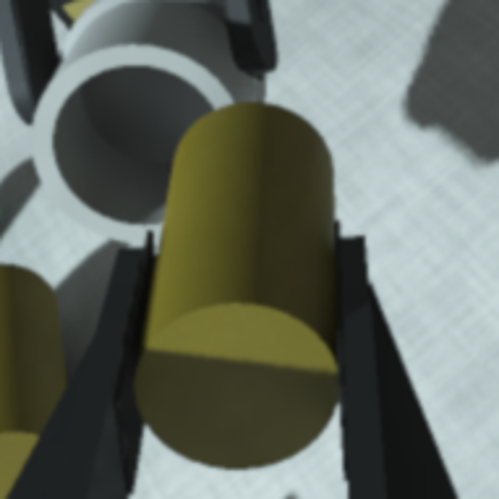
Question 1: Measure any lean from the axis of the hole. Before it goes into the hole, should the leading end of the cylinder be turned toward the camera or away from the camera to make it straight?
away

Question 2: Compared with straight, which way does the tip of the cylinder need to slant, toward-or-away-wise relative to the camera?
Away from the camera

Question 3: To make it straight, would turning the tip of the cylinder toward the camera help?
No

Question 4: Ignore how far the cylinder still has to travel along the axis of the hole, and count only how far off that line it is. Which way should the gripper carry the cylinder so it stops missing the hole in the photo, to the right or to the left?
It should carry it to the left.

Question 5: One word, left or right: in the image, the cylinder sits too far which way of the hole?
right

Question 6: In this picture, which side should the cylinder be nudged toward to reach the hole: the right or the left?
It should be nudged toward the left.

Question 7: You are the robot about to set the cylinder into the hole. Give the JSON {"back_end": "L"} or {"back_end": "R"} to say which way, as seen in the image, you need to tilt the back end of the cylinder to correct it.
{"back_end": "L"}

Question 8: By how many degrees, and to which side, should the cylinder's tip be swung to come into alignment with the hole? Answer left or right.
3 degrees, right
